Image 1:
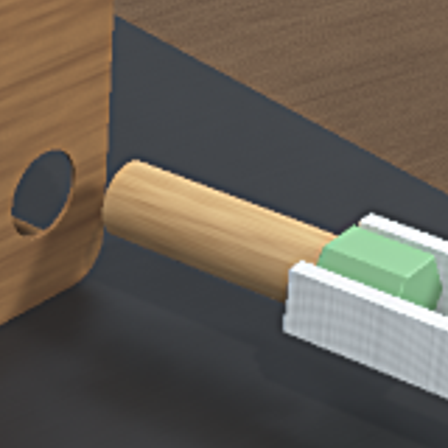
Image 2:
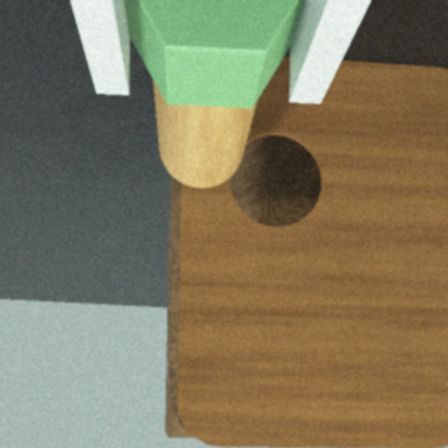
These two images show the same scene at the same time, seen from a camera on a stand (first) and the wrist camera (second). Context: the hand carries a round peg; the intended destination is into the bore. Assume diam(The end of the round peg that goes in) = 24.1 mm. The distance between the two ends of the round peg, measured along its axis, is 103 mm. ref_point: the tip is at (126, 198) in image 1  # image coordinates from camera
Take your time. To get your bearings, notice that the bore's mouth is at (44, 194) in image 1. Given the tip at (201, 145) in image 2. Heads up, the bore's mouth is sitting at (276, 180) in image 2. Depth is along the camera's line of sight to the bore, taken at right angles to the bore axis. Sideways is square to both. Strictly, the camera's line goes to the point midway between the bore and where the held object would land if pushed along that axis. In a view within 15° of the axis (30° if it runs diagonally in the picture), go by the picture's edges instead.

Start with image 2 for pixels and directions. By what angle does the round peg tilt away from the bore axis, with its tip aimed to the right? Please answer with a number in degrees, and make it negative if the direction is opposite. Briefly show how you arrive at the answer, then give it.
Tip at (201, 145)
50 mm back along its center line: (207, 82)
If it were straight, that would be at (218, 82)
The difference has a component of 10.7 px to the left
At about 4.49 px/mm, that's 10.7 / 4.49 = 2.4 mm
Its rear end leans asin(2.4 / 50) = 3° that way, so its tip points to the right
=> 3
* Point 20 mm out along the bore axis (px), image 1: (94, 216)
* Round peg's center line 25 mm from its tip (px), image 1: (192, 223)
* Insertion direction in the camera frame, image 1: [-0.80, -0.29, 0.52]
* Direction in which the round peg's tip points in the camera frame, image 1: [-0.83, -0.27, 0.48]
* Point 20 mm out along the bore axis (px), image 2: (288, 162)
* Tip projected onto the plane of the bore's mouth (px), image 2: (198, 157)
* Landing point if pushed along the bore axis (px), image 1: (95, 184)
